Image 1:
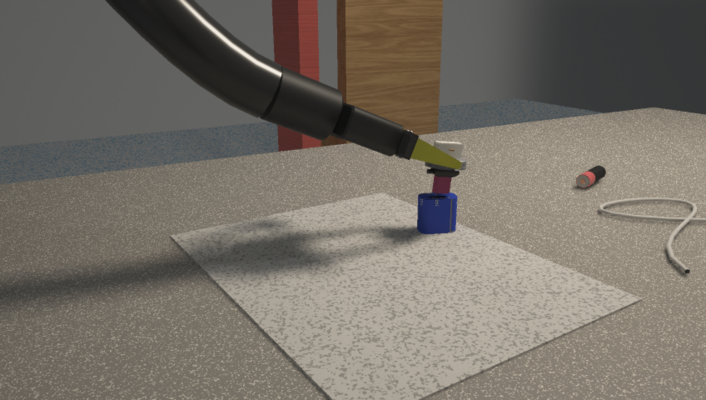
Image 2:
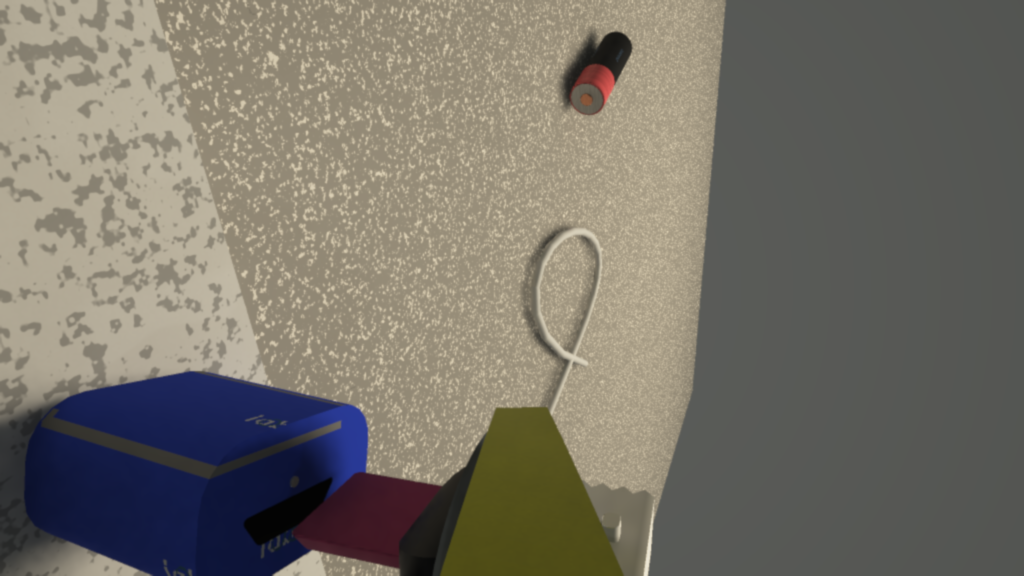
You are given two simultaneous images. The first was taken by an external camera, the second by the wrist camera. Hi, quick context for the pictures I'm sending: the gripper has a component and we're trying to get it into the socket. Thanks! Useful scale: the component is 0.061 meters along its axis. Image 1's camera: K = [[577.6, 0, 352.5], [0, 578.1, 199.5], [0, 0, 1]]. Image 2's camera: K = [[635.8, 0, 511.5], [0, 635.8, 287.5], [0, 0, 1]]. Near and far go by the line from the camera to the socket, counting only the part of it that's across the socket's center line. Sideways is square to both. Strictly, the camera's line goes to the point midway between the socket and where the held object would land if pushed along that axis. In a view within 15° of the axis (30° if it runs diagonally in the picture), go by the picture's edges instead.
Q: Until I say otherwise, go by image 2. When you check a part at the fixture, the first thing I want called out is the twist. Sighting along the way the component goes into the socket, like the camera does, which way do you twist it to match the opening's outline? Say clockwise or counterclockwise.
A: clockwise

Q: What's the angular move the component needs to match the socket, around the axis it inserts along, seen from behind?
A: 9 degrees clockwise

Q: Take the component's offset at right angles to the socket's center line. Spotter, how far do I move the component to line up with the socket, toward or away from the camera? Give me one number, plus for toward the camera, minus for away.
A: +4 mm

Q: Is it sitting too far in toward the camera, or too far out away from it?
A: Too far out away from it

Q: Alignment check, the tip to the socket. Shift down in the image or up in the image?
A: Down

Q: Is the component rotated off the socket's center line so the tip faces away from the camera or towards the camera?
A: Towards

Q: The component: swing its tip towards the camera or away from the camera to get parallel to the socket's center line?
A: Away

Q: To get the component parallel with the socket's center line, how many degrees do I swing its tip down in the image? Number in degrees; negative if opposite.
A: -5

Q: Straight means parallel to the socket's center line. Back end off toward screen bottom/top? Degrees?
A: Toward screen top, 5°
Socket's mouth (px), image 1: (437, 196)
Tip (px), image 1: (441, 192)
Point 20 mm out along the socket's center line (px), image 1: (438, 180)
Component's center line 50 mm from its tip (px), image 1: (447, 151)
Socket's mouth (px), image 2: (291, 512)
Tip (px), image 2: (327, 512)
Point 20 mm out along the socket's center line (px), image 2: (380, 541)
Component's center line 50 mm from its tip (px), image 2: (583, 562)
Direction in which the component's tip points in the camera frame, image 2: [-0.96, -0.08, 0.27]
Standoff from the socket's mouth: 5 mm
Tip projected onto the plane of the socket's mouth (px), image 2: (307, 506)
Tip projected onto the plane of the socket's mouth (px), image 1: (441, 196)

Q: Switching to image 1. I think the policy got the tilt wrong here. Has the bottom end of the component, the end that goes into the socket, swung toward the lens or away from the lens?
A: toward

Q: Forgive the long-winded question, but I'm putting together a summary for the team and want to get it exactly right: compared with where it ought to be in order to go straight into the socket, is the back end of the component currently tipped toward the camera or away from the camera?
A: Away

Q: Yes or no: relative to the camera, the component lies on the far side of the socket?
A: Yes
